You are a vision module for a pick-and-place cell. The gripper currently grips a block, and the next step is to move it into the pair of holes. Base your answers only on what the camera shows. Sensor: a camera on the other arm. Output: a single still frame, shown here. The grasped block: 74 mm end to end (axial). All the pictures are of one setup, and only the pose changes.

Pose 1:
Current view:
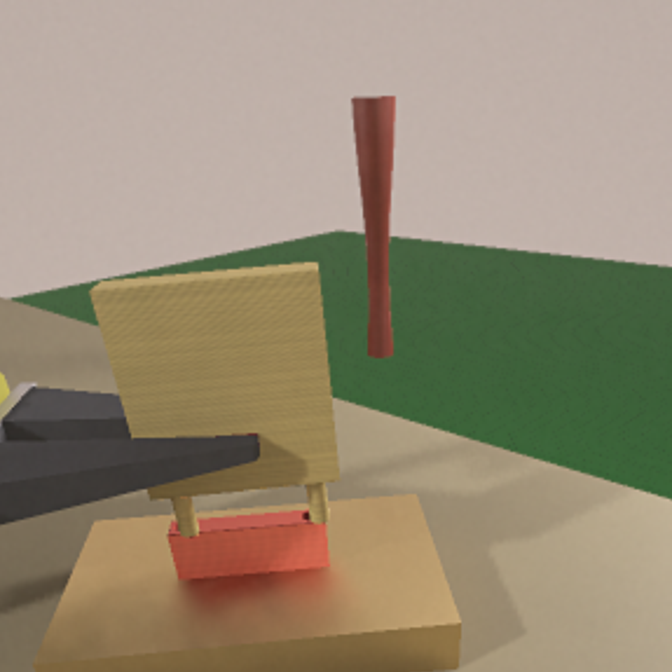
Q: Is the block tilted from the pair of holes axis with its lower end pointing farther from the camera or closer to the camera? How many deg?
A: closer, 1.7°

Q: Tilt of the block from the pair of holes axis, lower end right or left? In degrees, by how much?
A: right, 1.4°

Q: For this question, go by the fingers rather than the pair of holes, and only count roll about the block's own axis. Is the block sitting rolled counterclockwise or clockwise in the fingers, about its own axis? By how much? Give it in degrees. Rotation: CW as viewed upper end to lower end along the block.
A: 0.0°

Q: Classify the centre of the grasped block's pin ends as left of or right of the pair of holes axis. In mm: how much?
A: right, 2.3 mm

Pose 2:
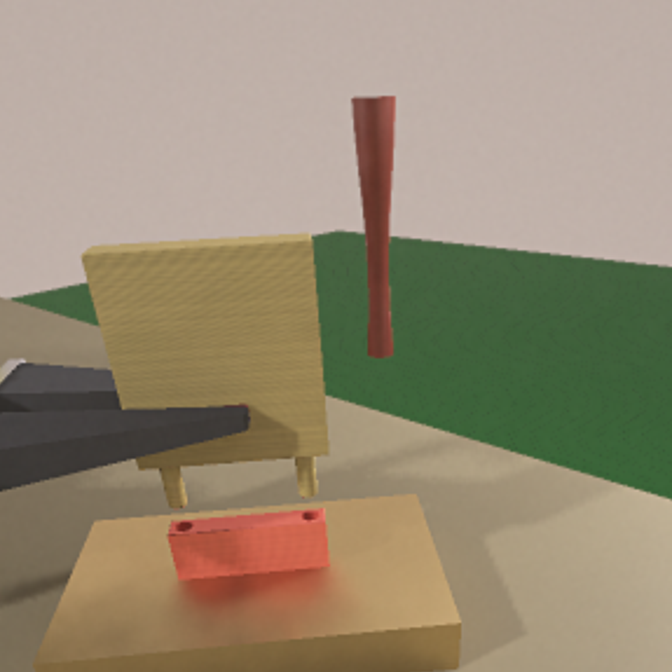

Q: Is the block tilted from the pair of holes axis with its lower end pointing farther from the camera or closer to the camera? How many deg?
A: 0.0°

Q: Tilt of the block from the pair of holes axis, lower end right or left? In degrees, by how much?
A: 0.0°

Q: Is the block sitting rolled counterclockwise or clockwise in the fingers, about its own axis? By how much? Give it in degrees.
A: 0.0°

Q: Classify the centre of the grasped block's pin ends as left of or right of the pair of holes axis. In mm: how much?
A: 0.0 mm

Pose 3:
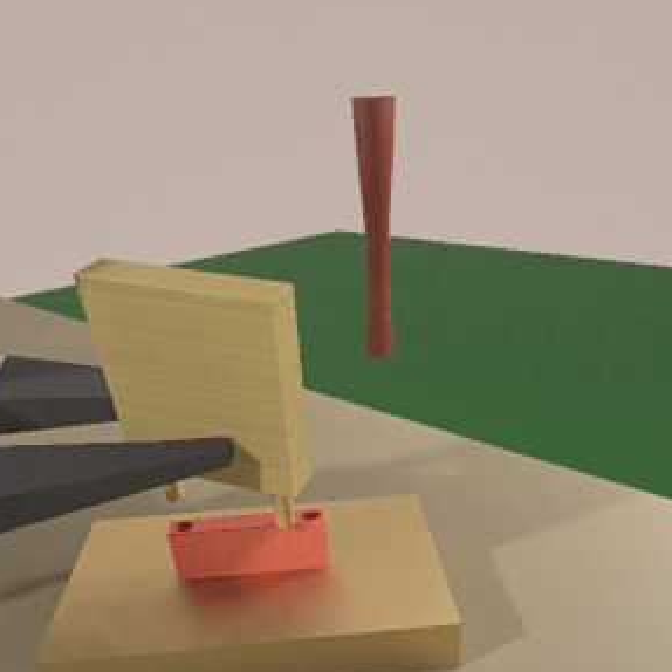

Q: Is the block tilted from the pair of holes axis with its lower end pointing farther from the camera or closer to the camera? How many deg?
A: farther, 8.7°

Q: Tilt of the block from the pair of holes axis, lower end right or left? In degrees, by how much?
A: right, 0.8°

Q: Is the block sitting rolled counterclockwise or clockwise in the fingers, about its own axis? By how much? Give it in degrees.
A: clockwise, 27.1°

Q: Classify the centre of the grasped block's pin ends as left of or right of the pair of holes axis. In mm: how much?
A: left, 5.3 mm

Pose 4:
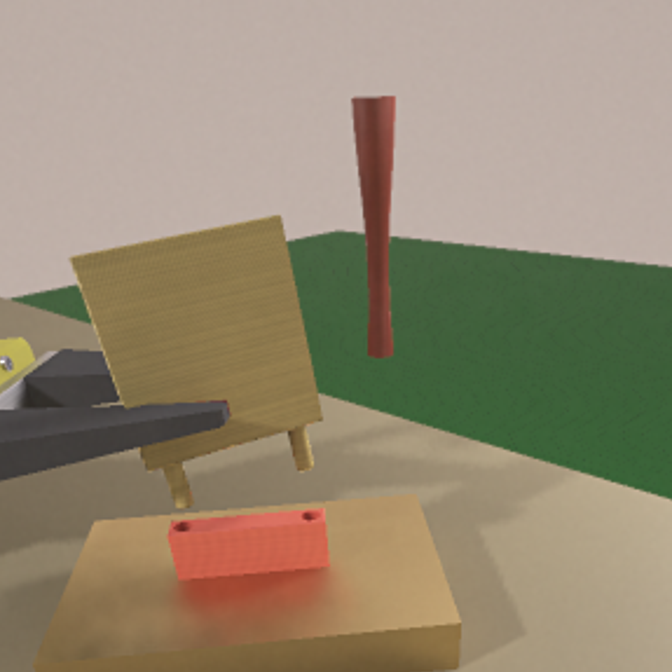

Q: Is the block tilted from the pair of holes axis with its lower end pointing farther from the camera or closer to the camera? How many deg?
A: closer, 7.1°

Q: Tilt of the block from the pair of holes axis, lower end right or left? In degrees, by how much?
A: right, 6.1°

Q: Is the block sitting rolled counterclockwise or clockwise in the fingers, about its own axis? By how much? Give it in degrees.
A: counterclockwise, 29.7°

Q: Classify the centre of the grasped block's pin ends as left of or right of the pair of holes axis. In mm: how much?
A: right, 1.8 mm
